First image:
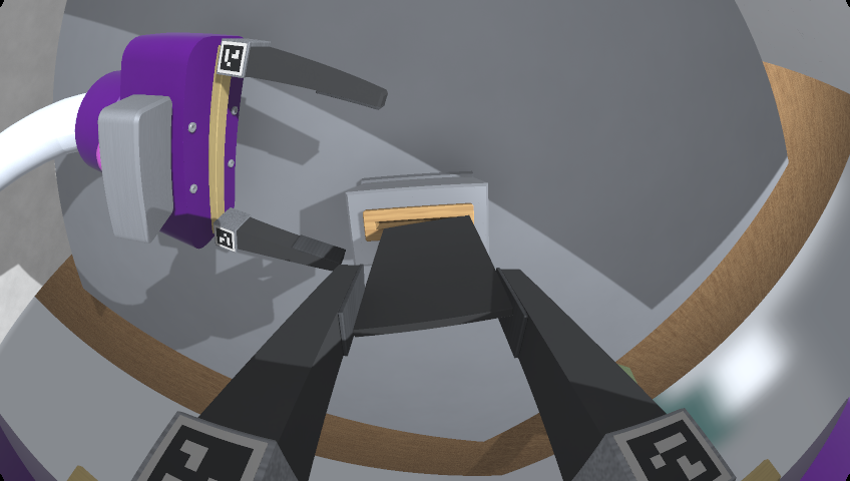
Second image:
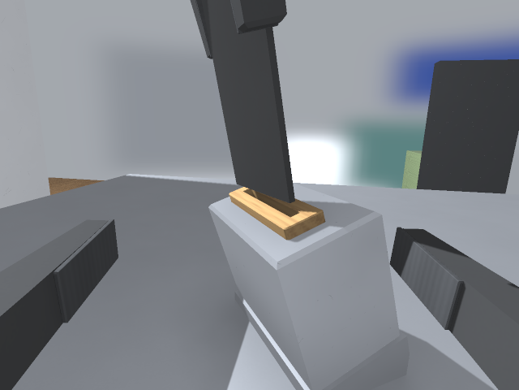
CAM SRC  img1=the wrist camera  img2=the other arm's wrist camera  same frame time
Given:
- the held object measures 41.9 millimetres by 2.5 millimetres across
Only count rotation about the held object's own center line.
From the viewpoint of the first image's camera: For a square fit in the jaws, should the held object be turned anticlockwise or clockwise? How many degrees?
clockwise, 11.5°
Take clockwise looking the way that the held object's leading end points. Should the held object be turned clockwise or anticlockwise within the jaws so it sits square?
clockwise
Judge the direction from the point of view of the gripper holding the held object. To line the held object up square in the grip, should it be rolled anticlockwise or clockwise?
clockwise
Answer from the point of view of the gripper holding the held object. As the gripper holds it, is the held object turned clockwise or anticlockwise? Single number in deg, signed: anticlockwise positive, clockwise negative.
+11.5
